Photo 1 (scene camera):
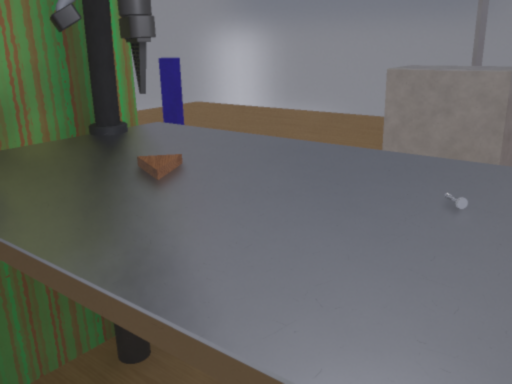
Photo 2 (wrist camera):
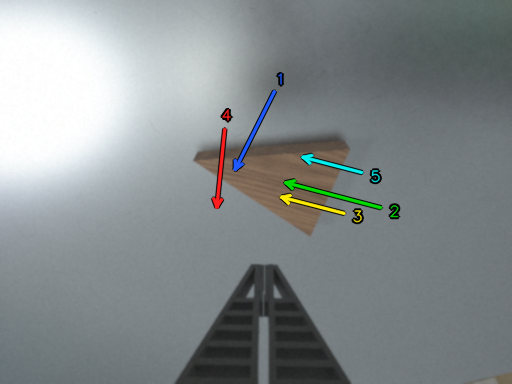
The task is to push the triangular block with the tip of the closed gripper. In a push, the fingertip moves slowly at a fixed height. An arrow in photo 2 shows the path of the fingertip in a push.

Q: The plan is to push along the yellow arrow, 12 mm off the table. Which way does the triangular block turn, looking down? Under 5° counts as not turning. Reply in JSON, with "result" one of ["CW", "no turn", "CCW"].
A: {"result": "CW"}
